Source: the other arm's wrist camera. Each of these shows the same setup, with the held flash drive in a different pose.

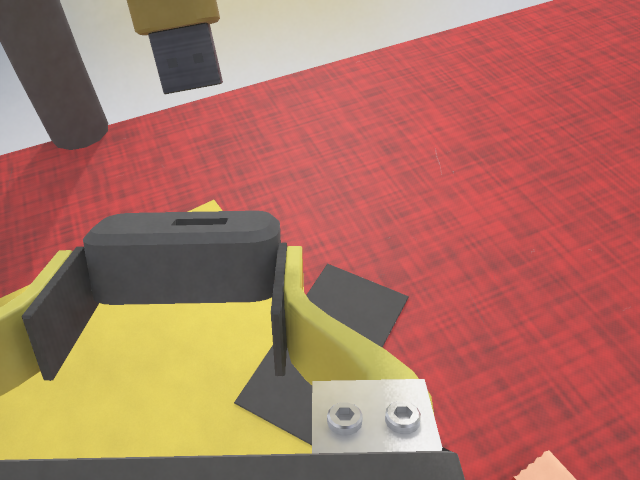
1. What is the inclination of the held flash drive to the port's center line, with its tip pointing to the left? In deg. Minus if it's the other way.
-9
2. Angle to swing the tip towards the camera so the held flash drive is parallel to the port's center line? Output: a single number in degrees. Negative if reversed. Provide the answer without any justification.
-2
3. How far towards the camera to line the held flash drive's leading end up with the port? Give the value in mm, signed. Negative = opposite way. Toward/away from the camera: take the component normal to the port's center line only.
-1.5
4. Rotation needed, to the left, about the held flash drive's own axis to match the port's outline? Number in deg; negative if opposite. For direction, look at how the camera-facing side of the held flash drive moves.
3
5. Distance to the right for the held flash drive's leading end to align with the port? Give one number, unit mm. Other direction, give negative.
-1.4
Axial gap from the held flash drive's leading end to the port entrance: 29.5 mm

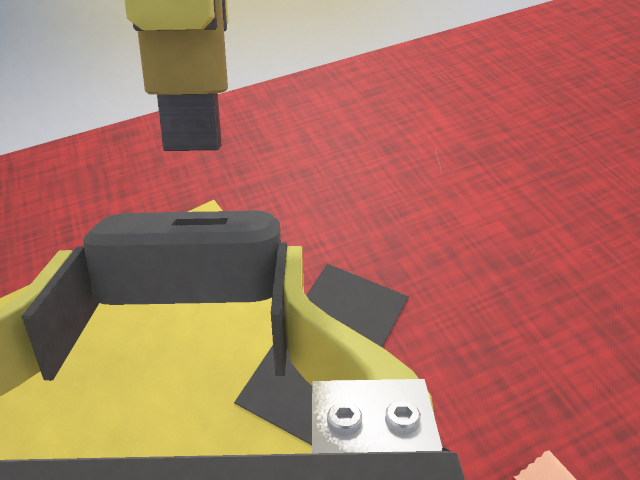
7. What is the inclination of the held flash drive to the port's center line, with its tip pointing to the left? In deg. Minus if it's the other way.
0
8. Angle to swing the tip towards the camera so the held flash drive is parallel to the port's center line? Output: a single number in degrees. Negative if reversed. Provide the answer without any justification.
0
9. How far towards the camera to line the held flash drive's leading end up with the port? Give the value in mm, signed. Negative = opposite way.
0.0
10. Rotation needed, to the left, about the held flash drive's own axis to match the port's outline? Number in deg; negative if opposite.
0
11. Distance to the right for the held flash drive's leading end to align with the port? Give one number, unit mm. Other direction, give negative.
0.0
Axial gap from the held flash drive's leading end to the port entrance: 16.7 mm

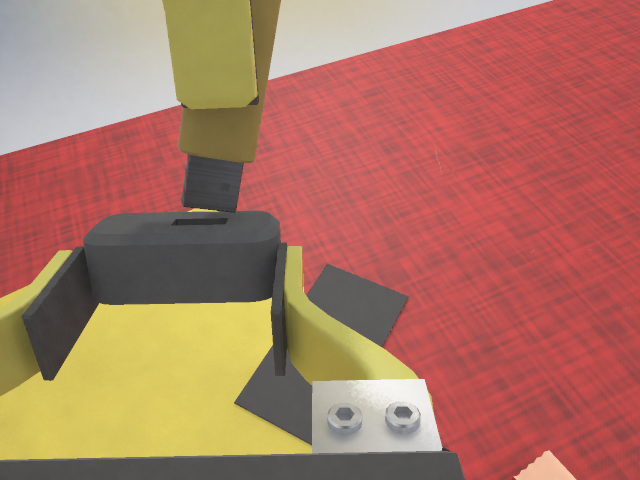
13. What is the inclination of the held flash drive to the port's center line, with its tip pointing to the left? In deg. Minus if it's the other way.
13
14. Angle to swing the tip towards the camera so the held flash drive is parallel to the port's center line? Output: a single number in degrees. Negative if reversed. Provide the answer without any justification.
-2
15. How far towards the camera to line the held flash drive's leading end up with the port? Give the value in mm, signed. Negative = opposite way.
0.3
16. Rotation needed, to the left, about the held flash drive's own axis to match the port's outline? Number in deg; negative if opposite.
18
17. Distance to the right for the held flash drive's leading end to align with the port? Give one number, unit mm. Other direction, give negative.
-2.2
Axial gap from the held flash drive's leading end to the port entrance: 3.1 mm

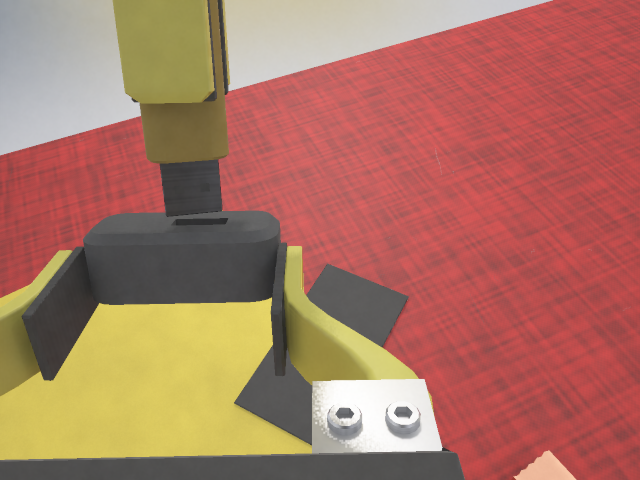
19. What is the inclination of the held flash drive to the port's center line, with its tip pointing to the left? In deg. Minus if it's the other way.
0
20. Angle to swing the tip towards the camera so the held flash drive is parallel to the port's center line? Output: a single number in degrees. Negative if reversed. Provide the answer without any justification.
1
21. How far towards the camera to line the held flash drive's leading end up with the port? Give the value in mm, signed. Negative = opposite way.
-4.7
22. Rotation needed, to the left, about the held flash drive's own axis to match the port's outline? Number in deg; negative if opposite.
16
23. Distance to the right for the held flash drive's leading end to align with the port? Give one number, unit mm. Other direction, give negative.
1.1
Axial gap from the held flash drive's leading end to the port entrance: 3.9 mm

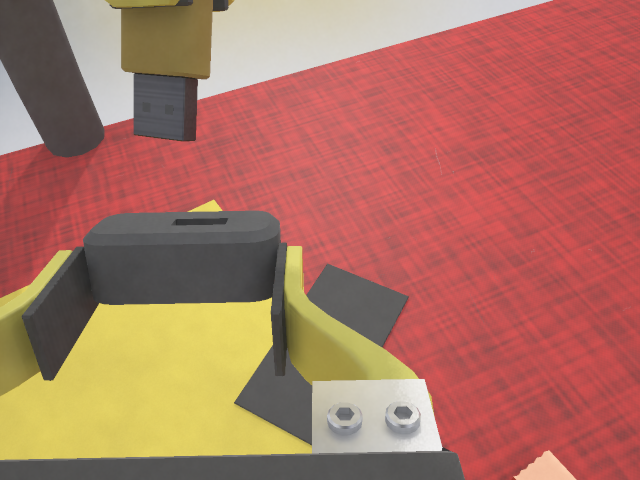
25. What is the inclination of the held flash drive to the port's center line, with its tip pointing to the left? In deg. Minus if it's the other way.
7
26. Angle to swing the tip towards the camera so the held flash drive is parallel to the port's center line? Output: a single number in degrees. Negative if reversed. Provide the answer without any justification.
-4
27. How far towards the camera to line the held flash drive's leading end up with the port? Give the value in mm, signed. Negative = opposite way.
-8.6
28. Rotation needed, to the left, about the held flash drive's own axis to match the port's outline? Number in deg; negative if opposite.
-23
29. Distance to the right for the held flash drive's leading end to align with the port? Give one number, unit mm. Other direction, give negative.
5.5
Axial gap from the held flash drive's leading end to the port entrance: 20.7 mm
